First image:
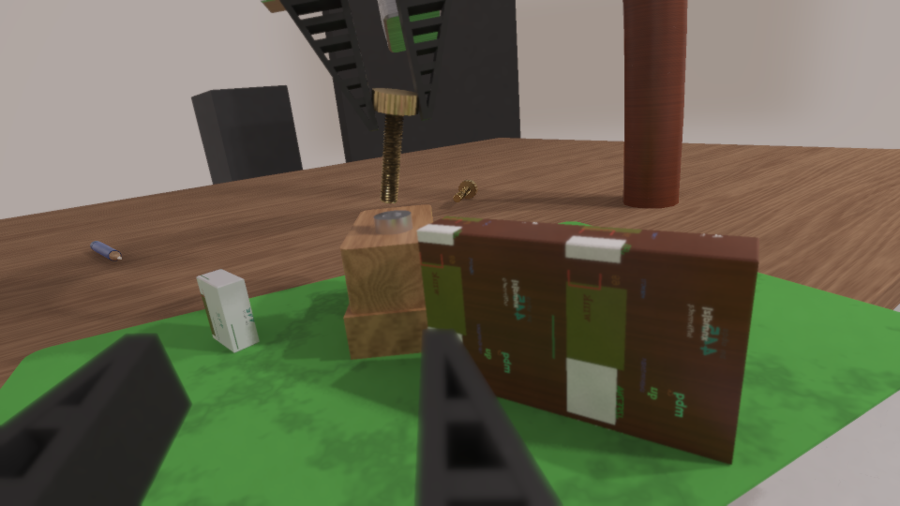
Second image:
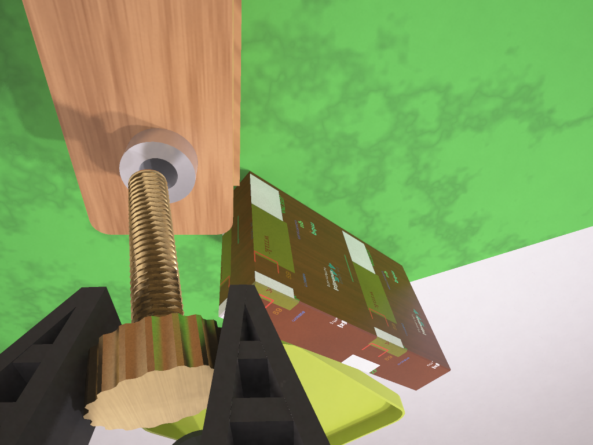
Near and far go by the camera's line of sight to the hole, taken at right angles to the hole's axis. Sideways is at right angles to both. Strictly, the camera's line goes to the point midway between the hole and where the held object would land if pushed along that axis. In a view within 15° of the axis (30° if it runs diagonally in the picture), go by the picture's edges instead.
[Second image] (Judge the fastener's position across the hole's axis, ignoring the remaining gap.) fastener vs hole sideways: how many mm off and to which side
1.9 mm, left
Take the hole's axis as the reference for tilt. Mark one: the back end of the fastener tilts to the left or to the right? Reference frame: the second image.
right
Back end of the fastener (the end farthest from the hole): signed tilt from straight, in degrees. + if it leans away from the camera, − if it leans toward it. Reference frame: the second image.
2.3°
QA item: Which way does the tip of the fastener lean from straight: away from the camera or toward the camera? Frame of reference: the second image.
The tip leans 2.3° toward the camera.
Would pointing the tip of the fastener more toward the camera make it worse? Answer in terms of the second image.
Yes
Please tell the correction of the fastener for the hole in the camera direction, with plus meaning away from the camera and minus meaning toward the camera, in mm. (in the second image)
+1.5 mm
